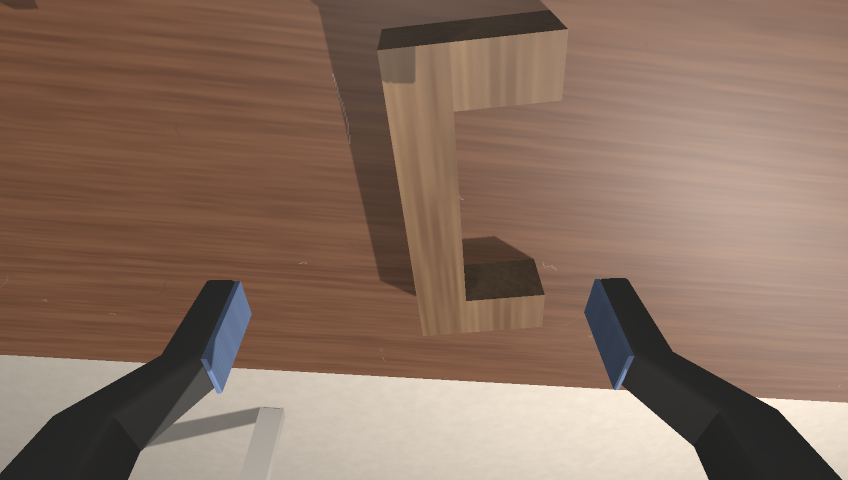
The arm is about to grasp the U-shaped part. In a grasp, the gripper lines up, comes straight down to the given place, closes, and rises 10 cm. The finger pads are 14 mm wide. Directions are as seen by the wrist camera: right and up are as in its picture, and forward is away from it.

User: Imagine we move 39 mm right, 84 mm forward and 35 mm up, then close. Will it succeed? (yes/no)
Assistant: yes
